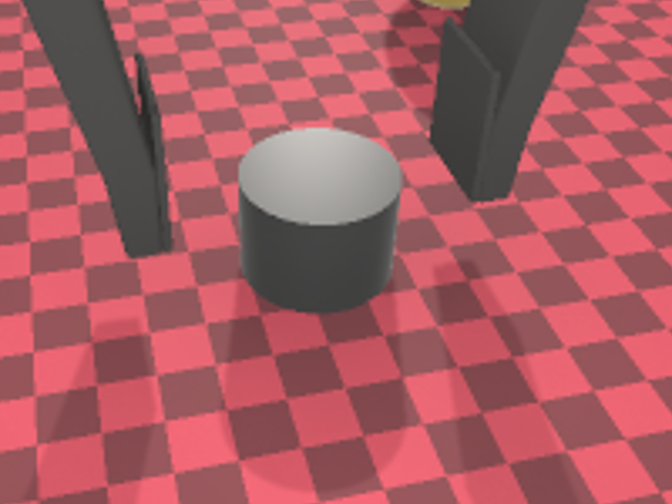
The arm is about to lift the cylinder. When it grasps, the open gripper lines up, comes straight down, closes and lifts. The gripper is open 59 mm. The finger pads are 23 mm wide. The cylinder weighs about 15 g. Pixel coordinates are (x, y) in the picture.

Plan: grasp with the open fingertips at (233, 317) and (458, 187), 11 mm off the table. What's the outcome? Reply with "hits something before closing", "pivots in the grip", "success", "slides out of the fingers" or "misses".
success
